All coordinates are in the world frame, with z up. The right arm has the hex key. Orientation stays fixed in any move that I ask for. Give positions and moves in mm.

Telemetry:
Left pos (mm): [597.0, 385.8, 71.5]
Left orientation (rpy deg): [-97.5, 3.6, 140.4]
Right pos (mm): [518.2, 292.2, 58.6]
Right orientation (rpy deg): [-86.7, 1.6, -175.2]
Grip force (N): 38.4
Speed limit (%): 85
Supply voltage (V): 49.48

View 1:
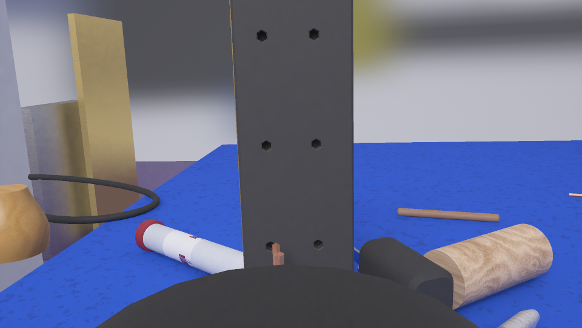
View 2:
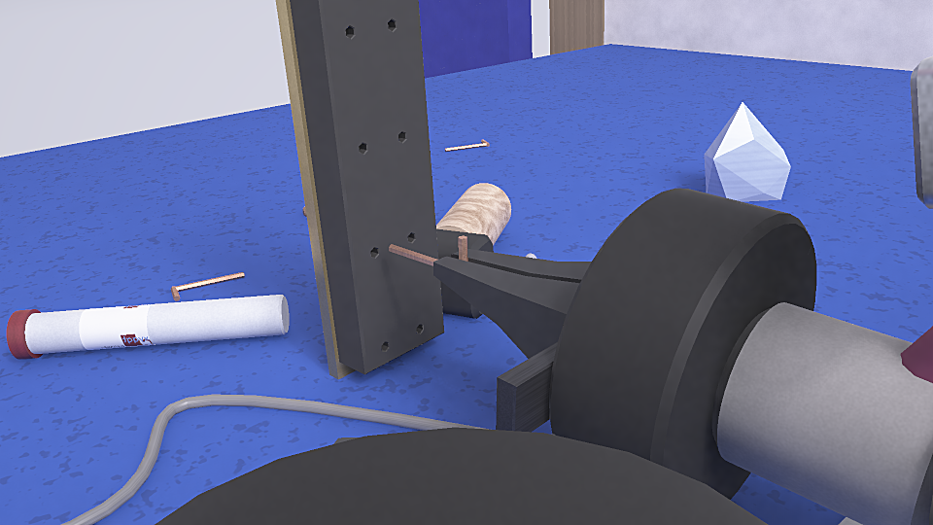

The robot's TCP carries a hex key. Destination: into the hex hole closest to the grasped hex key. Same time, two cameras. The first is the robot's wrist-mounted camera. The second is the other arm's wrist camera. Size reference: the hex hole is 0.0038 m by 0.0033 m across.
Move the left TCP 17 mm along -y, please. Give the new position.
[597.0, 368.8, 71.5]
